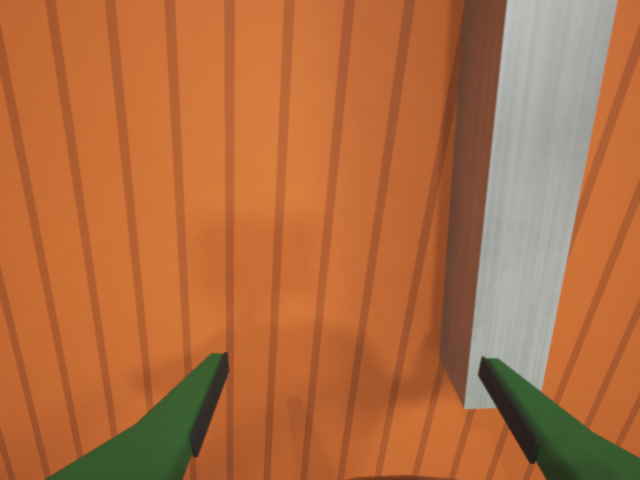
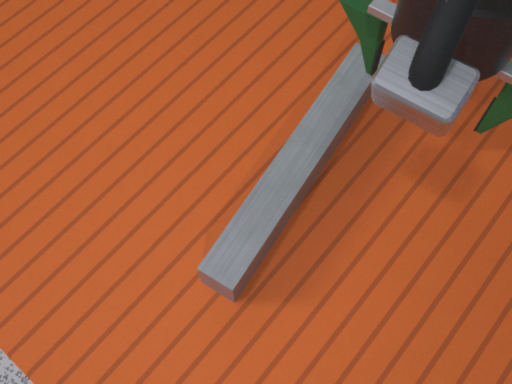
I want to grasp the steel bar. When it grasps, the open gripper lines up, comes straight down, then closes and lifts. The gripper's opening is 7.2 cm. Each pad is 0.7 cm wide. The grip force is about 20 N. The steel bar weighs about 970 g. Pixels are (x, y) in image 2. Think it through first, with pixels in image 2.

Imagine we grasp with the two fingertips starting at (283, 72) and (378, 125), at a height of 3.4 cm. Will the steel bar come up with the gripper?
Way in: clear.
Between the pads: nothing. They close 0.7 cm short of it.
Answer: No
